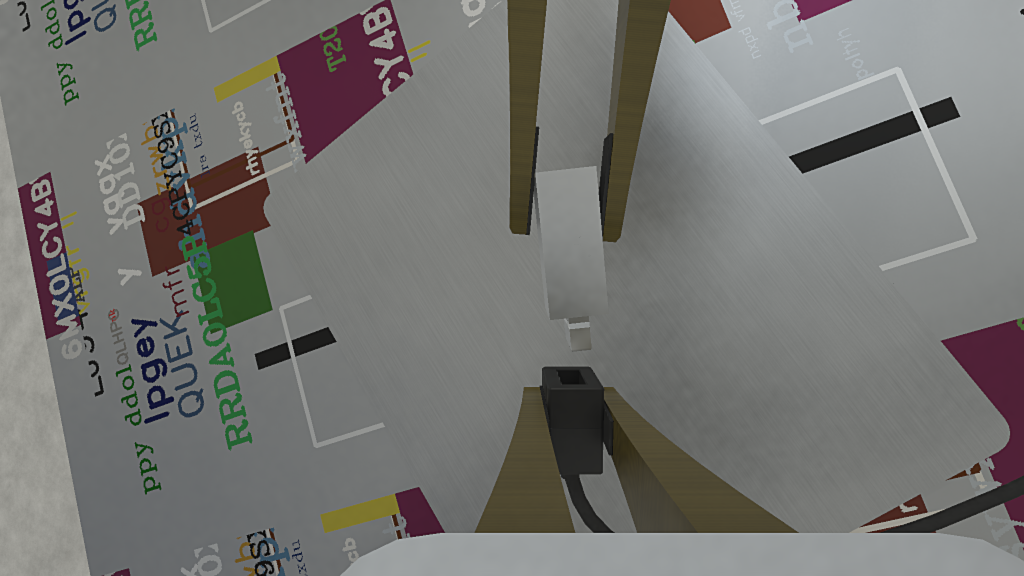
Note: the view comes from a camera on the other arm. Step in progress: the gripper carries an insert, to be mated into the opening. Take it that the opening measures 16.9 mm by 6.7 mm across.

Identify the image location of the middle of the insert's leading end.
(578, 344)

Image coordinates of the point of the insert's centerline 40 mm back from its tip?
(565, 203)

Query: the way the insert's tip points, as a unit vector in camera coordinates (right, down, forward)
[0.11, 0.98, 0.15]

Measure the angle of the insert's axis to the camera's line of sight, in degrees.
76 degrees

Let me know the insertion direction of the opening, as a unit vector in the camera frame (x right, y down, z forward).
[0.00, 0.99, 0.10]

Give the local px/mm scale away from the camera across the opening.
0.8

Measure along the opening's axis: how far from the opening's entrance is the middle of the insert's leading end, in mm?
9 mm

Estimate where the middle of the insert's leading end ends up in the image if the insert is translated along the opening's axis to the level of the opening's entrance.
(577, 376)

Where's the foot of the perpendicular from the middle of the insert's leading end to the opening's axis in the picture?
(571, 344)

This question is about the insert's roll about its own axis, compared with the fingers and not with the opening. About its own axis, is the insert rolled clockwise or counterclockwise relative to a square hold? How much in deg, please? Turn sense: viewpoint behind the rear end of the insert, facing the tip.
0 degrees

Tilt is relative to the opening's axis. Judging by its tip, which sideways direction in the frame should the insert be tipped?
Left

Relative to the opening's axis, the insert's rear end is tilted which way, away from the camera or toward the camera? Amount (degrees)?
Toward, 3 degrees

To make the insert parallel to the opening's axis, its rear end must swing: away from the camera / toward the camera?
Away

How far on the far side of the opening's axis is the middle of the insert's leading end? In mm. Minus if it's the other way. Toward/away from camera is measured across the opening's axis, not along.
0

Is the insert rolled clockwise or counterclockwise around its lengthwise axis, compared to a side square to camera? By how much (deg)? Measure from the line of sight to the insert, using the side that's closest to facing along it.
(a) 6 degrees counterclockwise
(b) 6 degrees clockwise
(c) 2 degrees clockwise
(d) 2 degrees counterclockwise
a

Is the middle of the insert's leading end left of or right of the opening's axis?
Right

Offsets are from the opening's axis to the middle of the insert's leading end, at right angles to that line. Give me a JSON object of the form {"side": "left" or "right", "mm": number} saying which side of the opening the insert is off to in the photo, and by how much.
{"side": "right", "mm": 2}

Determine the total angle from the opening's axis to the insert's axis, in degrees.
7 degrees
